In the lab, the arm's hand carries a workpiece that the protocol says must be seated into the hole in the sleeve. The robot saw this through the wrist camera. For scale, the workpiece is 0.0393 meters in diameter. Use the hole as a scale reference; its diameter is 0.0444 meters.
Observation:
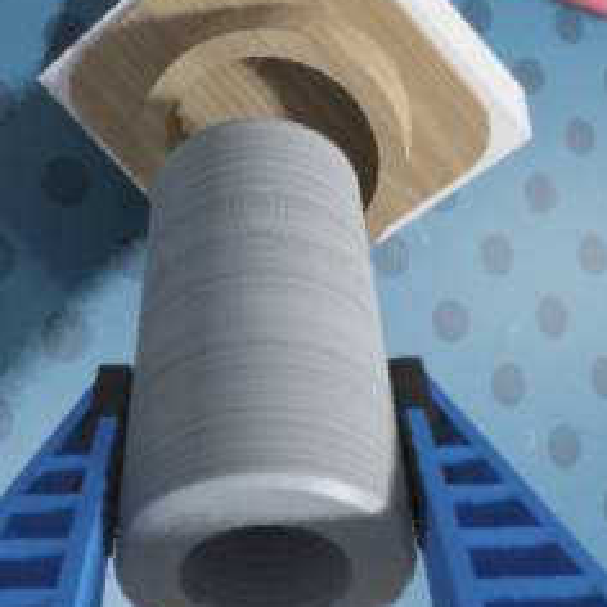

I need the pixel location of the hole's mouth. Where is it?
[268, 161]
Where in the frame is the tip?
[255, 202]
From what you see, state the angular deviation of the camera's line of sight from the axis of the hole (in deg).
25.4°
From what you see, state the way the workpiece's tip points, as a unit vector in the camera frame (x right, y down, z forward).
[-0.01, -0.56, 0.83]
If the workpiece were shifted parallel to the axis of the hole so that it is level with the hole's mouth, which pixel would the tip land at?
[268, 172]
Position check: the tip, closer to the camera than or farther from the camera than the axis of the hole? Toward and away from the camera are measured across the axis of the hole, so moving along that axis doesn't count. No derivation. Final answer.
farther
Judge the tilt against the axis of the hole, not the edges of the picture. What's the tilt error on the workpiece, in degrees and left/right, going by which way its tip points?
14.8° left
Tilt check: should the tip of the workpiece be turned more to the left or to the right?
right
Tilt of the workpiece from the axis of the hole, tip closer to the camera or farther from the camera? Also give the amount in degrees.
closer, 8.9°
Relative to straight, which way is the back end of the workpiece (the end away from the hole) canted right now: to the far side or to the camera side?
Far side
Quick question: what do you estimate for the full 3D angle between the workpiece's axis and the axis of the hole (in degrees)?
17.2°
